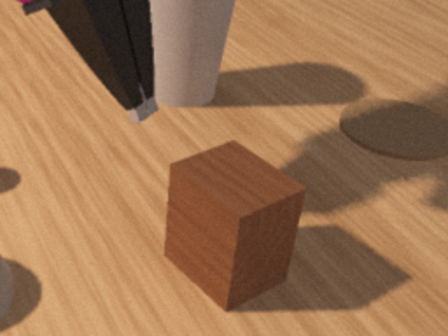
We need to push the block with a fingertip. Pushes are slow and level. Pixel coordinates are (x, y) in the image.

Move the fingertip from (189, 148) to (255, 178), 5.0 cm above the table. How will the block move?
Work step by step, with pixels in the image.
In the image, it goes mostly right.
The center of mass is at (230, 224). Projected to the push's height, it's at (233, 197).
The push's line passes above the center of mass.
Pushing right, above the center of mass, turns it clockwise.
Answer: It slides, and turns clockwise by about 25° (seen from above).
